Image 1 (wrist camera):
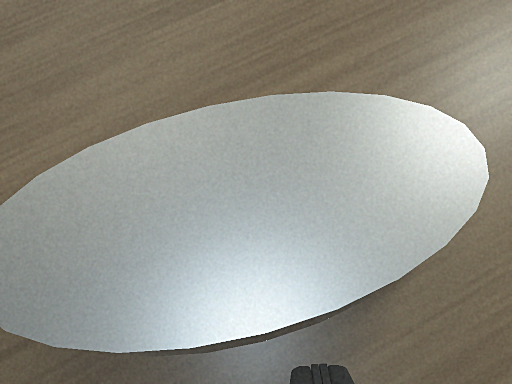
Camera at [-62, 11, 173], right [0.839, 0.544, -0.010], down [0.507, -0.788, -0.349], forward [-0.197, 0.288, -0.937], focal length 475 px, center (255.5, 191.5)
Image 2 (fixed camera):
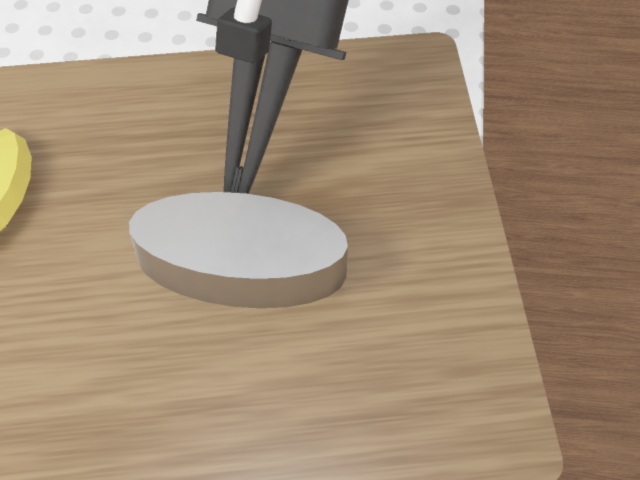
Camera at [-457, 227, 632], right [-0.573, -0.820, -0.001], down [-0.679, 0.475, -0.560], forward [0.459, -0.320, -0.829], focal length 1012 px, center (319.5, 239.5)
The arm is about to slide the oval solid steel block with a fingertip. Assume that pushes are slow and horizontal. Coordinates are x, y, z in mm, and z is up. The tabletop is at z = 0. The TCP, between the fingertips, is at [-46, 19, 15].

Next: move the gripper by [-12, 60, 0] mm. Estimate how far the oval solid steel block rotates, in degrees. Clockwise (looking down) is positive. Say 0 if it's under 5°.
-25

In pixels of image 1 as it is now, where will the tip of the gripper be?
[375, 201]

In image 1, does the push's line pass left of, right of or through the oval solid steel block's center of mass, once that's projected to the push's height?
Right of it
